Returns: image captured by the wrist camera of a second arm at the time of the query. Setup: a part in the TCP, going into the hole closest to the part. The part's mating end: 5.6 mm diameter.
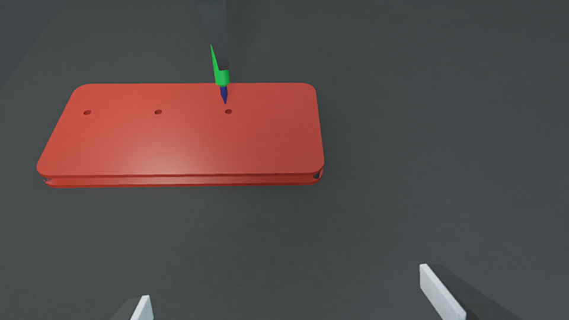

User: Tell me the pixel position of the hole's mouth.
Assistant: [228, 111]

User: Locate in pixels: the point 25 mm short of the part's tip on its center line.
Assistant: [221, 73]

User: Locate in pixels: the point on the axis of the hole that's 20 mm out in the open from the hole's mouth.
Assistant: [226, 91]

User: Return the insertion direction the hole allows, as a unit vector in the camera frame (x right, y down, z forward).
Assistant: [-0.01, 0.67, 0.74]

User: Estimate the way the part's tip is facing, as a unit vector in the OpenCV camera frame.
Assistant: [0.06, 0.89, 0.45]

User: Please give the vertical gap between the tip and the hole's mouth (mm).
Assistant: 8.9 mm

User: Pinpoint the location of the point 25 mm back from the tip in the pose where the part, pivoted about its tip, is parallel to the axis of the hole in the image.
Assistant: [222, 78]

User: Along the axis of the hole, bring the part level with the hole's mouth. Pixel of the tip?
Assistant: [226, 113]

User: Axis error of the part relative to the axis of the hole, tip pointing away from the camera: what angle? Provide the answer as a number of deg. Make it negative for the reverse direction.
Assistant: -21

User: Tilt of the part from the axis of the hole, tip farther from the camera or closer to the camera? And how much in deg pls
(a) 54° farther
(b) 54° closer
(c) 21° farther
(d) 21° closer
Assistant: d

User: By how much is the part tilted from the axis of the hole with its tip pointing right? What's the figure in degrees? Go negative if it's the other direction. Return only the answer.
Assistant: 0

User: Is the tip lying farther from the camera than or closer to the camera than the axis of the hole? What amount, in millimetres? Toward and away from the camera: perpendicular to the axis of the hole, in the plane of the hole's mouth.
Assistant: Closer, 1.5 mm

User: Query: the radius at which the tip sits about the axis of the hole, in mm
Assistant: 2.4 mm
